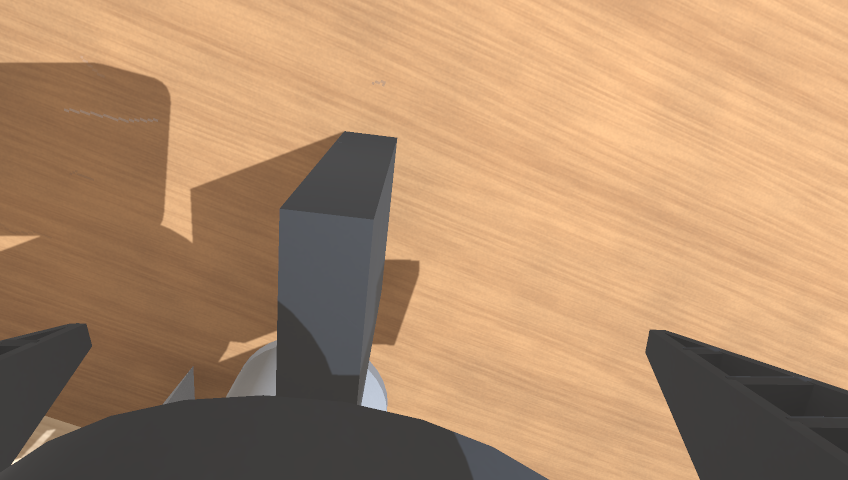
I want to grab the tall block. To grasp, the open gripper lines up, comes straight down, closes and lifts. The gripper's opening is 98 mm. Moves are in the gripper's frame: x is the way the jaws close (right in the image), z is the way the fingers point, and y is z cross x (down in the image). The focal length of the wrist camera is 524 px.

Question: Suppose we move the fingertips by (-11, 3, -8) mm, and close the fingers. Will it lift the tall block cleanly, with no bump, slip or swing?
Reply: No.

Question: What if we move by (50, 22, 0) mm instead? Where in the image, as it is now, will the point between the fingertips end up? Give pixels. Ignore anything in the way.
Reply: (635, 442)

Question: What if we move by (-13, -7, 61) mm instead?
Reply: (345, 197)
